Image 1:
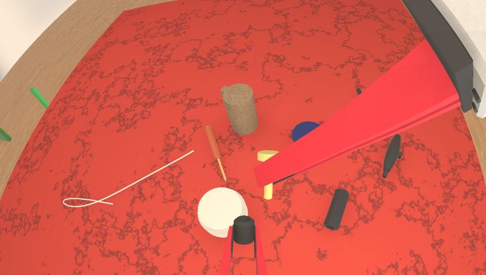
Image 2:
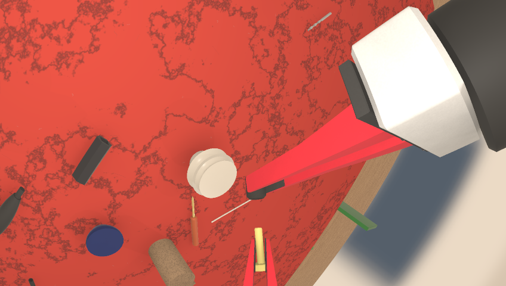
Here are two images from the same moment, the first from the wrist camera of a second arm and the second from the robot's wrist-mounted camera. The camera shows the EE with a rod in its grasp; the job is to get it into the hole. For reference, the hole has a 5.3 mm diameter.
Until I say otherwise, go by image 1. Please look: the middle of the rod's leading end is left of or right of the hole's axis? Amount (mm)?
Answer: Right, 14 mm
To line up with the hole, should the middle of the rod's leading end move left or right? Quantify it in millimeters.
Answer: Left, 14 mm
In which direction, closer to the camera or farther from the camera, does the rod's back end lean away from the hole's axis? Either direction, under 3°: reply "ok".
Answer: ok
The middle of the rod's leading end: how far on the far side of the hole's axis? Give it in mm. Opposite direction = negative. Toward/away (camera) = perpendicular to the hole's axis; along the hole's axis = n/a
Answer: -15
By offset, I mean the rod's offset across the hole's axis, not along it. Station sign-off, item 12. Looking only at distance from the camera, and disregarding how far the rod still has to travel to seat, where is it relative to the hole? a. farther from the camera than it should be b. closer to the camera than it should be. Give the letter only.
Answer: b
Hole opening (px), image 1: (245, 219)
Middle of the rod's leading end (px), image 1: (268, 198)
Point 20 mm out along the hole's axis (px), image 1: (245, 193)
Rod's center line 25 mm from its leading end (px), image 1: (268, 158)
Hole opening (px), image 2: (256, 198)
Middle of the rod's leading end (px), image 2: (258, 227)
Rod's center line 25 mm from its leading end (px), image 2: (261, 264)
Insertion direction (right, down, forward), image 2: [-0.08, -0.94, 0.33]
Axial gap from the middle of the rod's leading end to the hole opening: 23 mm
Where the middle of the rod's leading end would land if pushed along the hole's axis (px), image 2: (255, 194)
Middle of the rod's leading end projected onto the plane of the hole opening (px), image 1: (266, 230)
